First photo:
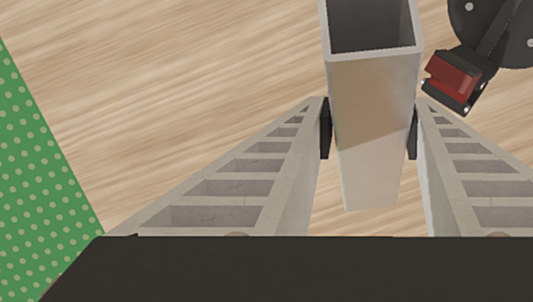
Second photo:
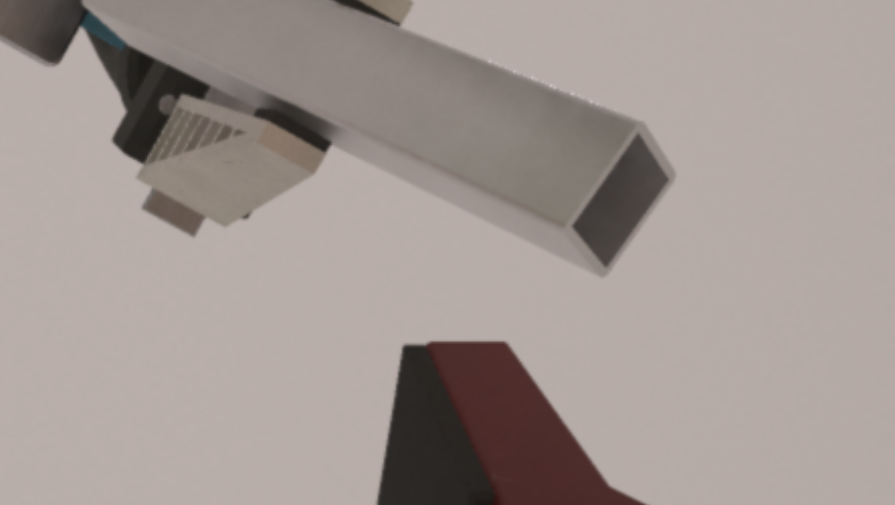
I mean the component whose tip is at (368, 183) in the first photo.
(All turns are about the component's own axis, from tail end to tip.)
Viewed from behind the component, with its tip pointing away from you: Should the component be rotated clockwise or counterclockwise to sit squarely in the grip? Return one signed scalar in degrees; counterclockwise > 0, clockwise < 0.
-7
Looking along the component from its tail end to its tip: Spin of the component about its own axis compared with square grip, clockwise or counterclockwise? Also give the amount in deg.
counterclockwise, 7°
